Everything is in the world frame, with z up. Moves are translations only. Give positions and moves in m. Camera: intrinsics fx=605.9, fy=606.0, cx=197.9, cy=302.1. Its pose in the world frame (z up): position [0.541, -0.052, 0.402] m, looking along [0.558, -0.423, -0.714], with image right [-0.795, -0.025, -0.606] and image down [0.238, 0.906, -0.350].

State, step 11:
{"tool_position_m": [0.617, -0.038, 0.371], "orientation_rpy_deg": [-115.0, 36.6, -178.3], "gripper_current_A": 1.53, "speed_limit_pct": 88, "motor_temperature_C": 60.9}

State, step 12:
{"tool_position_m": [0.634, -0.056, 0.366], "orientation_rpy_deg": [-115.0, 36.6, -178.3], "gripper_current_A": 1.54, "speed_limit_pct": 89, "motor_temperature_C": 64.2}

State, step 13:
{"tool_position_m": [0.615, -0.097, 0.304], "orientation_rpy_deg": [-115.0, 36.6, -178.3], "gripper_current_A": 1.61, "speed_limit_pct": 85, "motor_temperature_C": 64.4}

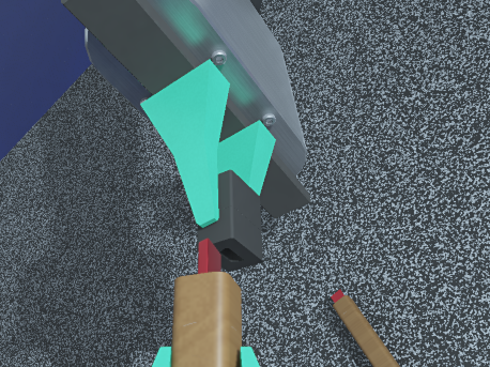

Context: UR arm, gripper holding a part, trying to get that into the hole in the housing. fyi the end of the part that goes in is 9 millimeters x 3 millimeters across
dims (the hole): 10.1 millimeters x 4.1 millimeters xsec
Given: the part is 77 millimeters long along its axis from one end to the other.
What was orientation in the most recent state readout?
[-115.0, 36.6, -178.3]

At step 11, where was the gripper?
[0.617, -0.038, 0.371]

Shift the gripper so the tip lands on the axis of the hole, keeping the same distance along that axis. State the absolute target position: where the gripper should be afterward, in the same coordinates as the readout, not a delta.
[0.635, -0.098, 0.266]
